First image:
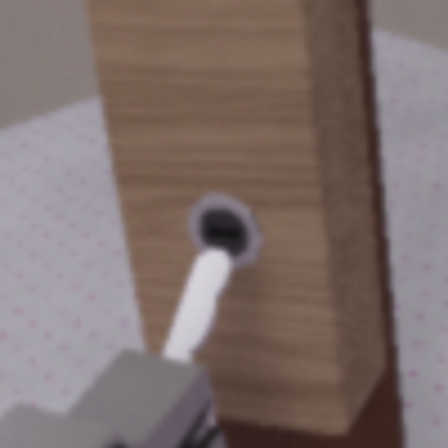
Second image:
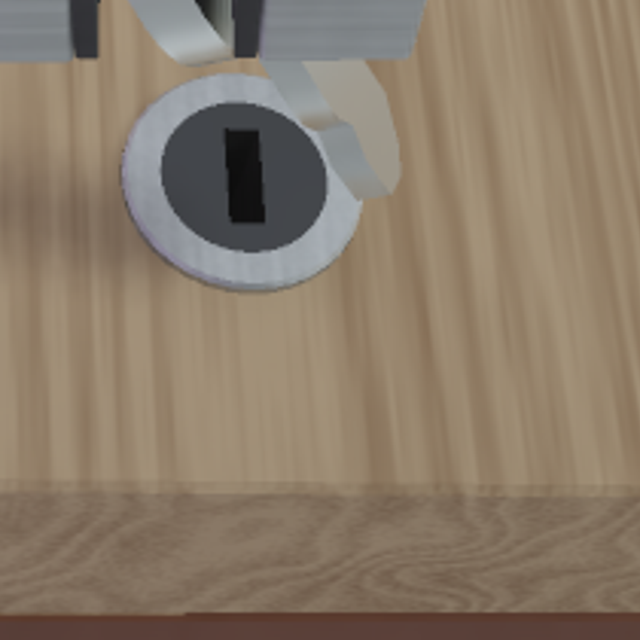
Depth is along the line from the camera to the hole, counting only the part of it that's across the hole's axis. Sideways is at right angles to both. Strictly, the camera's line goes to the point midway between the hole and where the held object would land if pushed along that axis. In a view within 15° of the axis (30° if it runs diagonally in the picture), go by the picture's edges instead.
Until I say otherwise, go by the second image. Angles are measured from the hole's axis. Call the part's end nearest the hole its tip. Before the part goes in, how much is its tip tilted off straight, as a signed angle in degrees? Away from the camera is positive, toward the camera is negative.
+14°

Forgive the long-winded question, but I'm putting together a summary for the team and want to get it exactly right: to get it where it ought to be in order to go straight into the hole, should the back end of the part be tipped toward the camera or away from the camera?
Away

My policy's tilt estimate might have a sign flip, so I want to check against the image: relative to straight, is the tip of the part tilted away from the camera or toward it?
The tip is tilted away from the camera.

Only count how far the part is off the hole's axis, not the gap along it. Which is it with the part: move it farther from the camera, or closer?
Move it farther from the camera, 6.4 mm.

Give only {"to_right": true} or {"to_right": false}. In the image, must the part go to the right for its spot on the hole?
{"to_right": false}

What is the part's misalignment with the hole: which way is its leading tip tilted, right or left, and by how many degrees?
Right, 28 degrees
